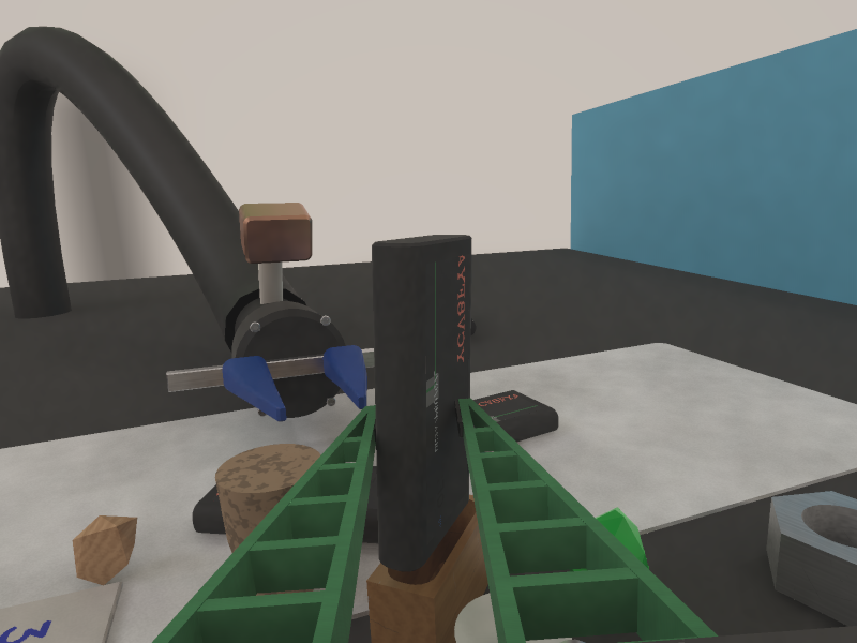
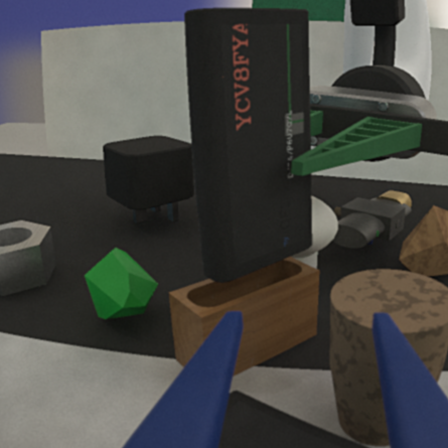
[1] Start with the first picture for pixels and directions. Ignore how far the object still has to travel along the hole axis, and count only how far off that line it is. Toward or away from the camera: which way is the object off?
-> Toward the camera
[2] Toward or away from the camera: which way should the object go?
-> Away from the camera
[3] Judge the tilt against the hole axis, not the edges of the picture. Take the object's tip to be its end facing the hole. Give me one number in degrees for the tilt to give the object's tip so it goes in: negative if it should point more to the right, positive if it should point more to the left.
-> -2.4°
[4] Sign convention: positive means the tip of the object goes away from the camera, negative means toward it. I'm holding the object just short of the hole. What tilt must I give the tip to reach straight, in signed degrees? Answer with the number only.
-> 1.6
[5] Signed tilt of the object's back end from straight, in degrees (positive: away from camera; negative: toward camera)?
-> +1.6°
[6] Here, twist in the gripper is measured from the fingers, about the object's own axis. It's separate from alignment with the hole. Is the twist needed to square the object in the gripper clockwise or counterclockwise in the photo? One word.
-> counterclockwise
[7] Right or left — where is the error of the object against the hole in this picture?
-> Left
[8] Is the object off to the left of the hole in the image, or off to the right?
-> It's off to the left.
